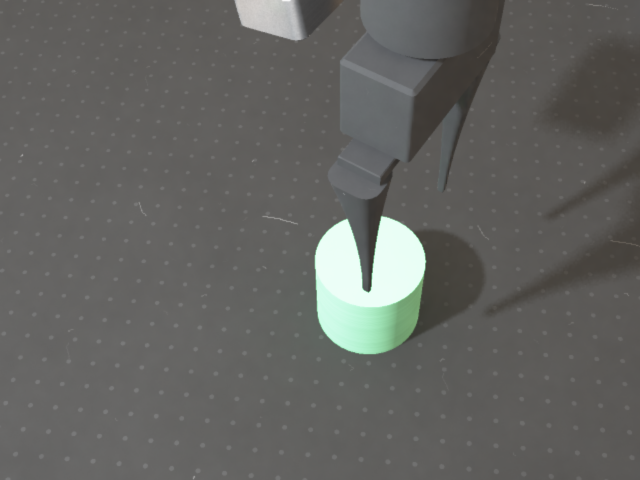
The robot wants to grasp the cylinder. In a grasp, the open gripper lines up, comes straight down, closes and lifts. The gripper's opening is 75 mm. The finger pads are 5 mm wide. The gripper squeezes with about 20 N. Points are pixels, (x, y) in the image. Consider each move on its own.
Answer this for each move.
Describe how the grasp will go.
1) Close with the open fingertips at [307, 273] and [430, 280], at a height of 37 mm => It's held firmly, and lifts cleanly.
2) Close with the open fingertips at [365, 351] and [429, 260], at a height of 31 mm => It slips out as the fingers close.
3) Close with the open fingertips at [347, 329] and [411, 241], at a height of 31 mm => It's held firmly, and lifts cleanly.
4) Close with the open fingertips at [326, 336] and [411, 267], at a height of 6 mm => It's held firmly, and lifts cleanly.
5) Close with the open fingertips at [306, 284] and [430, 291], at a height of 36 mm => It's held firmly, and lifts cleanly.
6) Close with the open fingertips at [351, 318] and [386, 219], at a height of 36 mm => A finger hits the cylinder on the way in.
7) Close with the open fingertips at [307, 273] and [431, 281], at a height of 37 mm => It's held firmly, and lifts cleanly.
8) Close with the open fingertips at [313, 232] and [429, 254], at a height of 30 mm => It slips out as the fingers close.
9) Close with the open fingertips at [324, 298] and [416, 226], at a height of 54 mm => It's held firmly, and lifts cleanly.
